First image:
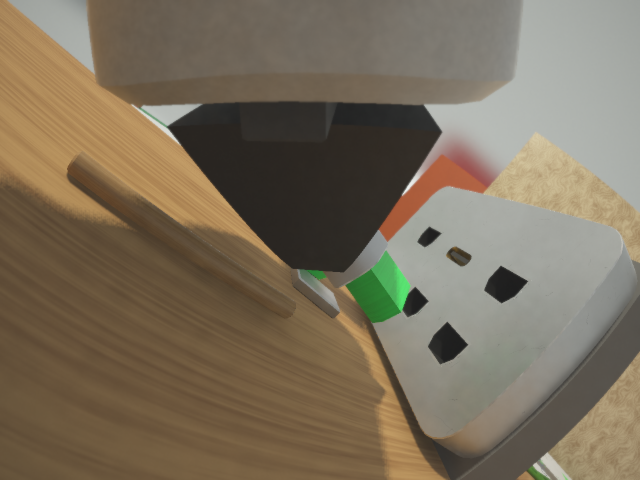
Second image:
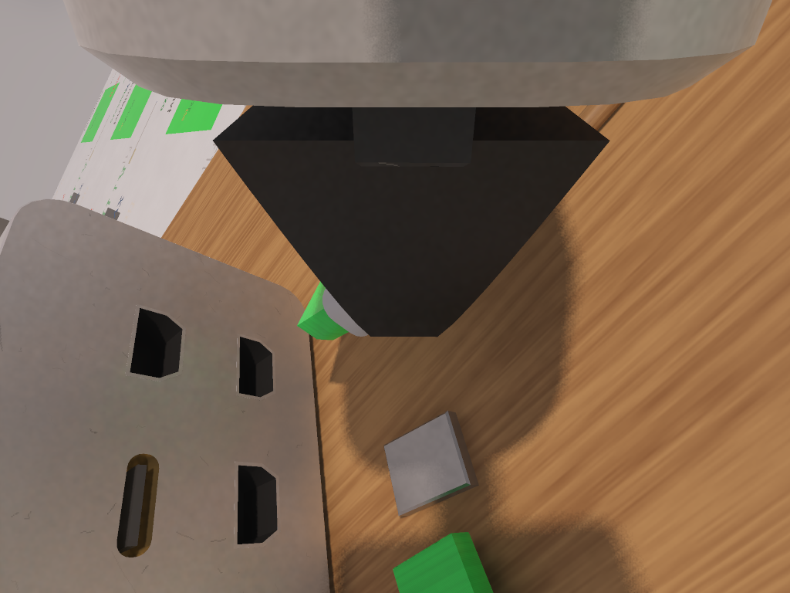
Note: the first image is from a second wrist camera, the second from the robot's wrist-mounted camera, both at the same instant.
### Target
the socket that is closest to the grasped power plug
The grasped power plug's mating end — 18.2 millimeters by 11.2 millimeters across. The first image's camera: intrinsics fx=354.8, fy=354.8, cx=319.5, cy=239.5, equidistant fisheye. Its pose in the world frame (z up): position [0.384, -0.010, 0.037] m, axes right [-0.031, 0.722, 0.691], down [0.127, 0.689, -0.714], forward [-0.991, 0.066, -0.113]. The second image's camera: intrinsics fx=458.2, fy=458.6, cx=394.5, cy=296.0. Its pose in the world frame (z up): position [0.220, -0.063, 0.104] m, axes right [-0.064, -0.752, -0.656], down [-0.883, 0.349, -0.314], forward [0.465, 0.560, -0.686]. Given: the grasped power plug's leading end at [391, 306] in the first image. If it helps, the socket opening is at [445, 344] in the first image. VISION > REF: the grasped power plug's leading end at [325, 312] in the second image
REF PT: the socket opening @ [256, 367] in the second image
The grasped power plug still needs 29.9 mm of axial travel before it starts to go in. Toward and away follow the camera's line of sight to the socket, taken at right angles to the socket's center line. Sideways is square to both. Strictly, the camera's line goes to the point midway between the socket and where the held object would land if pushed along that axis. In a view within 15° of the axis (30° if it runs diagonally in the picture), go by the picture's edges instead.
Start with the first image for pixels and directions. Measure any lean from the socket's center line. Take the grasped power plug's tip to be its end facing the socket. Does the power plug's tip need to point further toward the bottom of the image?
No

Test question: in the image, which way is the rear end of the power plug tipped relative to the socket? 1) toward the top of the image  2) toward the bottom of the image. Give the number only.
1

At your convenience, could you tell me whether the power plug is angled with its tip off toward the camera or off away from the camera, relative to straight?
Toward

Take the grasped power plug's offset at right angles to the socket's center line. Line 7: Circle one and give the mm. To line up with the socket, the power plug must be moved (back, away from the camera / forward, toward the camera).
Back, away from the camera, 5 mm

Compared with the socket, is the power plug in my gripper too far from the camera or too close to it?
It's too close to the camera.

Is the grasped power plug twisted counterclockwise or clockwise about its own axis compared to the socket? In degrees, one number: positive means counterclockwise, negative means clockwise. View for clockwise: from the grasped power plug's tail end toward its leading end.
-23.3

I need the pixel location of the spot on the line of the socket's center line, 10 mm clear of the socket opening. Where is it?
[429, 328]

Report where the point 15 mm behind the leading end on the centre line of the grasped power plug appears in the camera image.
[364, 268]

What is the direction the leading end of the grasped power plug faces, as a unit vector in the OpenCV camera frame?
[0.58, 0.81, 0.03]

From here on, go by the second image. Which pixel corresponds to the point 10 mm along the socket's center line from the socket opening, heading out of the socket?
[276, 354]

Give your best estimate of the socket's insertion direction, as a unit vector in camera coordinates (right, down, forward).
[-0.73, 0.47, 0.49]

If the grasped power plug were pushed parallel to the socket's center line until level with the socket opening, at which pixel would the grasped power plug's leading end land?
[263, 355]

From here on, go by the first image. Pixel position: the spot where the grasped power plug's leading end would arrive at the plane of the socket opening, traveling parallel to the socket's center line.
[445, 355]

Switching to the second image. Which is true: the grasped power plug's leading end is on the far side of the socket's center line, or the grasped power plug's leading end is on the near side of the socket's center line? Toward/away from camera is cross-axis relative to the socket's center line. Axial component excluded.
far side

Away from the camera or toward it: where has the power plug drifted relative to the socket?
Away from it
